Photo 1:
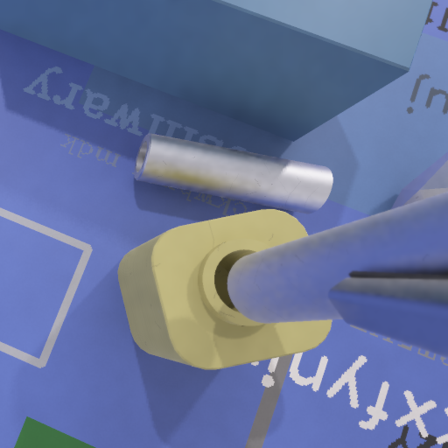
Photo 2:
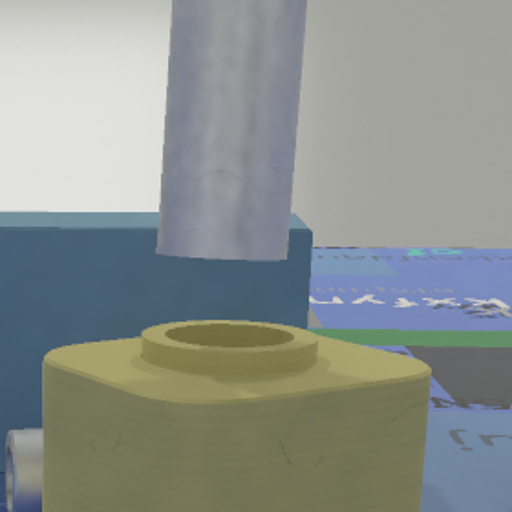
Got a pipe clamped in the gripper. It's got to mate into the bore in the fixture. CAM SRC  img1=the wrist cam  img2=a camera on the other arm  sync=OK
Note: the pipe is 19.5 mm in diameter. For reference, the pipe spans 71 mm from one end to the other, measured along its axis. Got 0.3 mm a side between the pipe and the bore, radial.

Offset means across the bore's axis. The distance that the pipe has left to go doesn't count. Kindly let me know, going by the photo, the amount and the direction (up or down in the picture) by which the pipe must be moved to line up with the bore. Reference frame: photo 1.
Up, 2.3 mm
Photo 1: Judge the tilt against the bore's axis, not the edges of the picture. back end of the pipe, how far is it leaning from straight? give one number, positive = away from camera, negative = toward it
+4°
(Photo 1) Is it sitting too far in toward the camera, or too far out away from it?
Too far in toward the camera
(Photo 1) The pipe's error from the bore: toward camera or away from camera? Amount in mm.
Toward camera, 3.5 mm.
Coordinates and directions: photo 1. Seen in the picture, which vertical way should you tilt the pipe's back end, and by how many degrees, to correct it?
Down, 3°
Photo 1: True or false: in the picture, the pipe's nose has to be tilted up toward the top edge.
True
